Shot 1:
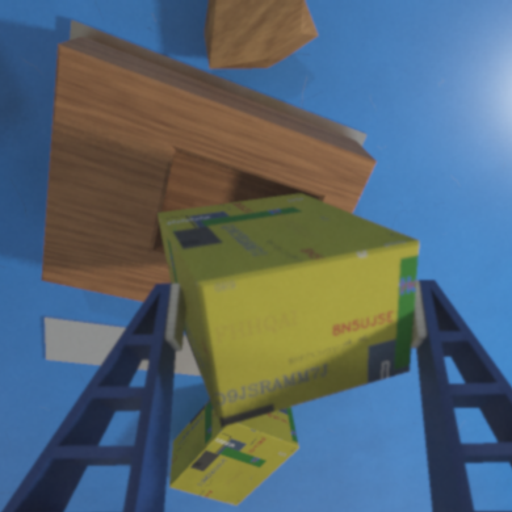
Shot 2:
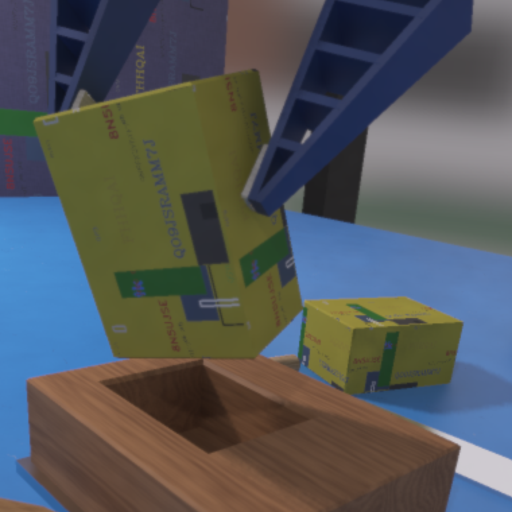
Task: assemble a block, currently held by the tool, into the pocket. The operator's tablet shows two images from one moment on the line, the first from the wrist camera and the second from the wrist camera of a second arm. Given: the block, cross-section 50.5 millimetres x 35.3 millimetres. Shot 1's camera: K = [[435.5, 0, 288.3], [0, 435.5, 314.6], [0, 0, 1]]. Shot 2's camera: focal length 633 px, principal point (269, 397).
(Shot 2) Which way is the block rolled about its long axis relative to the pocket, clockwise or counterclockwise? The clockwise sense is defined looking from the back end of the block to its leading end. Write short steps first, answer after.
Across its leading end, its midline runs from (148, 335) to (279, 334)
Matched to the pocket, that would run from (166, 324) to (261, 346)
So it's rolled about 21° counterclockwise
=> Counterclockwise
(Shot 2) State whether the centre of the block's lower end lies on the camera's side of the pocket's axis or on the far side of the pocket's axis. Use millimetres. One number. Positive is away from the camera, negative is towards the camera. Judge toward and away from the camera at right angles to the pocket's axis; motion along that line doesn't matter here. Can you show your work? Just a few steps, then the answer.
Shot 2: leading end at (209, 334), pocket at (205, 398)
Shot 1: leading end at (238, 251), pocket at (235, 225)
Let g be the gap along the axis, d the offset away from shot 2's camera, and s the offset to the right in shot 2
s ≈ 0.2 mm
In shot 2 it looks 20.2 mm out along the axis: 0.91 g + 0.4 d = 20.2
In shot 1 it looks 9.3 mm out along the axis: 0.41 g + 0.8 d + 0.44 s = 9.3
Solving: g = 22.1 mm, d = 0.2 mm
=> +0.2
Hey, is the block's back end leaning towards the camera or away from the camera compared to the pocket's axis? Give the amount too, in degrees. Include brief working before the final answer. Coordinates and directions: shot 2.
If it were straight, the block would be seen about 72° from end-on
It's seen about 70° from end-on
Its back end leans 72 - 70 = 2° towards the camera, so its leading end points away from the camera
=> Towards, 2 deg
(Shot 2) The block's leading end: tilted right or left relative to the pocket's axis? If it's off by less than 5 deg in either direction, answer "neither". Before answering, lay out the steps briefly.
Leading end at (209, 334)
50 mm back along its center line: (167, 171)
If it were straight, that would be at (219, 167)
The difference has a component of 52.4 px left
At about 3.57 px/mm, that's 52.4 / 3.57 = 14.7 mm
Its back end leans asin(14.7 / 50) = 17° that way, so its leading end points right
=> Right
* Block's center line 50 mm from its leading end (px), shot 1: (288, 302)
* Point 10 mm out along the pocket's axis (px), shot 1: (236, 236)
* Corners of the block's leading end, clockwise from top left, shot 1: (160, 214), (298, 195), (302, 282), (177, 307)
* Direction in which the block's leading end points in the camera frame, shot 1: [-0.36, -0.39, 0.85]
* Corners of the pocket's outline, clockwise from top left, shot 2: (103, 382), (203, 360), (312, 416), (209, 450)
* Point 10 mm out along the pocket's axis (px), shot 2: (207, 370)
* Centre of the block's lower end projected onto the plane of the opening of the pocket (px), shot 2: (206, 398)
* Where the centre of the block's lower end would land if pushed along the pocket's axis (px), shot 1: (235, 225)
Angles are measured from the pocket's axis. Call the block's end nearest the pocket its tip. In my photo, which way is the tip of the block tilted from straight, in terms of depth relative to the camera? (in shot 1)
Away from the camera
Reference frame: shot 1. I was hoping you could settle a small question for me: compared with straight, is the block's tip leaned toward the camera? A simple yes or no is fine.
No
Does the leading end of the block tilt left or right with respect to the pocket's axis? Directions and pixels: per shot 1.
Left
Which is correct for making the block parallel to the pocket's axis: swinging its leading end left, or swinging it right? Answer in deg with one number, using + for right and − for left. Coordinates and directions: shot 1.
+14
